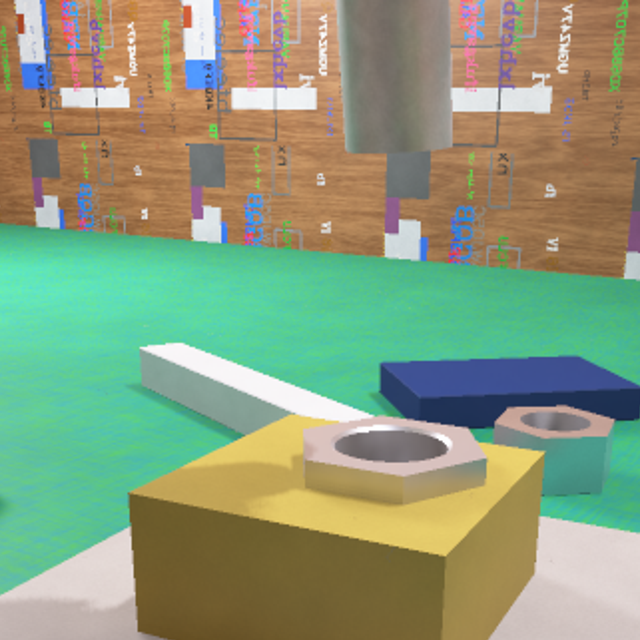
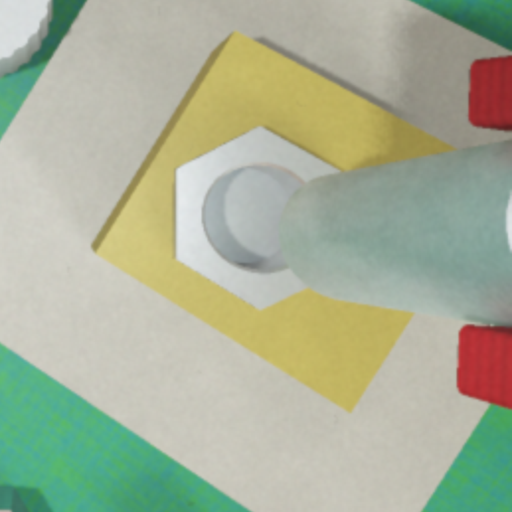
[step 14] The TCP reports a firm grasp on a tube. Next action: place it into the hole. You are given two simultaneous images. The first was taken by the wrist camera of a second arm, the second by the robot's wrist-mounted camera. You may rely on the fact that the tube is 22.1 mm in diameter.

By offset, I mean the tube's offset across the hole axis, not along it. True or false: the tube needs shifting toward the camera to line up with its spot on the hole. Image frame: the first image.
True
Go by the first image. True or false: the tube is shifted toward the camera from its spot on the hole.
False
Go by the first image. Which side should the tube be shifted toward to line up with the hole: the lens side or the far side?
the lens side
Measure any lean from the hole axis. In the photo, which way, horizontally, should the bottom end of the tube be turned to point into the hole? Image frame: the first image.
Left
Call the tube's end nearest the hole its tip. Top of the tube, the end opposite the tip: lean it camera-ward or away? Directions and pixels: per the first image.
Away
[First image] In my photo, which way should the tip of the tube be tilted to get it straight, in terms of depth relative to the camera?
Toward the camera
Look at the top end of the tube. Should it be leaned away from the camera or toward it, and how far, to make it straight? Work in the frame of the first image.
Away from the camera, 4.0 degrees
